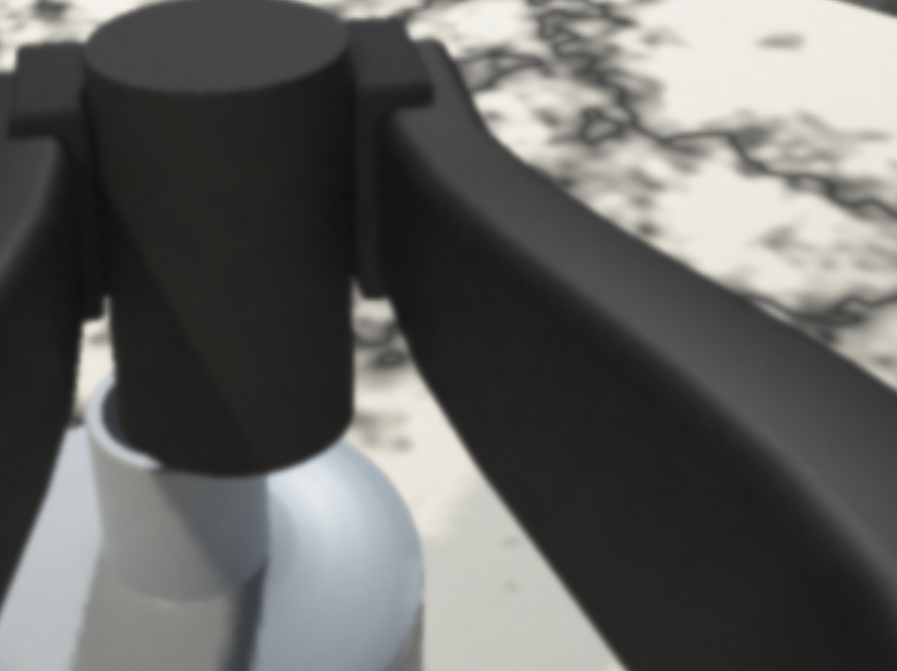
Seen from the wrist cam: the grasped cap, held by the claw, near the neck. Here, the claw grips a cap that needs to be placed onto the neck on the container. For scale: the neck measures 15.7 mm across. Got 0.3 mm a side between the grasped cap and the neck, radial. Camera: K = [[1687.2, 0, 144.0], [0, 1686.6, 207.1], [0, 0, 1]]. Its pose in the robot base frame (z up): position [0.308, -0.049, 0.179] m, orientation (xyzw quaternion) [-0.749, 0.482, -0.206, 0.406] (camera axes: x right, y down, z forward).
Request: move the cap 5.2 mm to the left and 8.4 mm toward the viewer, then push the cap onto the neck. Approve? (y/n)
No. That move goes the wrong way. Swing the cap's top 9° toward the viewer, pivoting on its leading end. Move the cap 5.2 mm to the left and 8.4 mm away from the viewer. Then slide it straight on.

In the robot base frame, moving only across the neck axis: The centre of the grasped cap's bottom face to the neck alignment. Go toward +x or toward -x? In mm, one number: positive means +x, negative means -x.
4.9

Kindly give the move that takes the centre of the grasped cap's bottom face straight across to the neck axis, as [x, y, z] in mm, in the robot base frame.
[4.9, 8.6, 0.0]

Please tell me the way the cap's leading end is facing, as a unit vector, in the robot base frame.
[-0.14, -0.06, -0.99]
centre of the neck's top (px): (173, 406)
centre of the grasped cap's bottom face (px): (236, 409)
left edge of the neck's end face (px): (84, 414)
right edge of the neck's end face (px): (263, 399)
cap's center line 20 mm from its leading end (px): (223, 187)
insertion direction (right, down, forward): [0.08, 0.81, 0.59]
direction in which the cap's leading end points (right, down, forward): [0.07, 0.89, 0.45]
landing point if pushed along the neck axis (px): (240, 470)
